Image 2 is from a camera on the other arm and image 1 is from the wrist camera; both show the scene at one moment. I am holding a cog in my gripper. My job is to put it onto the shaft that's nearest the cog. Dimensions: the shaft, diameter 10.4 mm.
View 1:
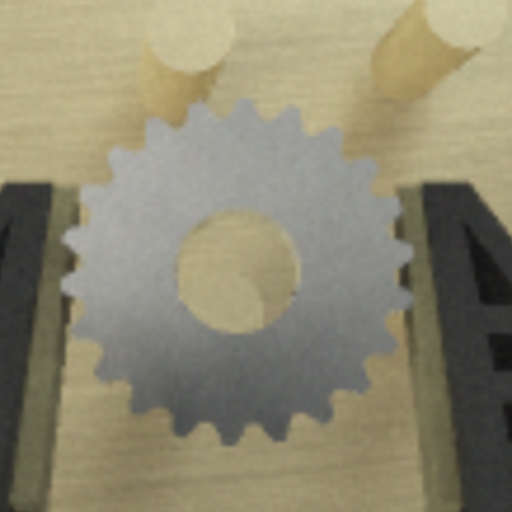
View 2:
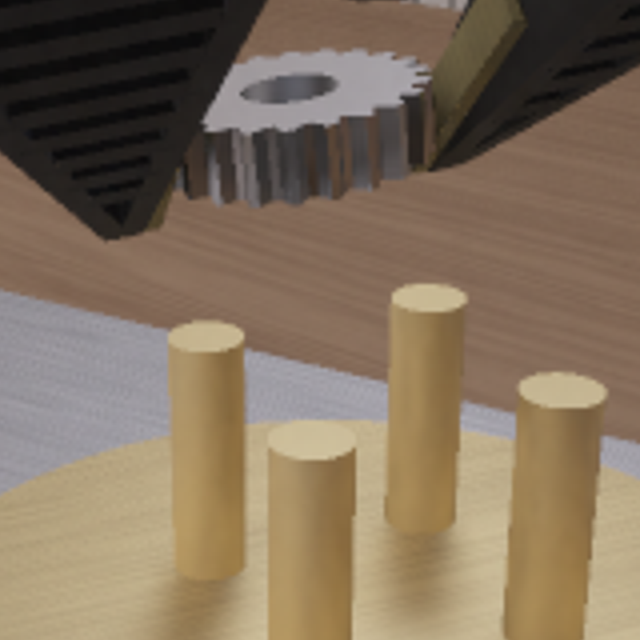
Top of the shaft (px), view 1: (218, 314)
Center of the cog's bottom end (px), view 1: (237, 276)
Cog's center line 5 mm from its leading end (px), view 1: (237, 272)
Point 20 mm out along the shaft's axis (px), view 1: (235, 309)
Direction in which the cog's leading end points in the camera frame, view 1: [0.00, 0.33, 0.94]
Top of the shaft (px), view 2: (311, 439)
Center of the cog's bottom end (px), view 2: (296, 158)
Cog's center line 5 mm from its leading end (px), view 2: (292, 114)
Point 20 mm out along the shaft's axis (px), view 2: (313, 280)
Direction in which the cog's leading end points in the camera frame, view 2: [0.14, 0.89, 0.43]
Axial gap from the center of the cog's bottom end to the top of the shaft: 33.5 mm
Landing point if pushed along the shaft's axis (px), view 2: (295, 431)
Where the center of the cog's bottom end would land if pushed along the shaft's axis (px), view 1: (208, 291)
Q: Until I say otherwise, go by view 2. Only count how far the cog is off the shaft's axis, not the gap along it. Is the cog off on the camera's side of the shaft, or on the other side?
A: the other side
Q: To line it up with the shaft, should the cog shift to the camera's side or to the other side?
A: the camera's side
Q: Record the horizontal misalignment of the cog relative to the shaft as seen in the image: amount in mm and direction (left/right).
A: 1.9 mm left
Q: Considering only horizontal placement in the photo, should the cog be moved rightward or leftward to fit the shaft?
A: It should be moved rightward.
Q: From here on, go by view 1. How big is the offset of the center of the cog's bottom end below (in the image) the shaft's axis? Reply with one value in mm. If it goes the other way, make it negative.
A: -2.6
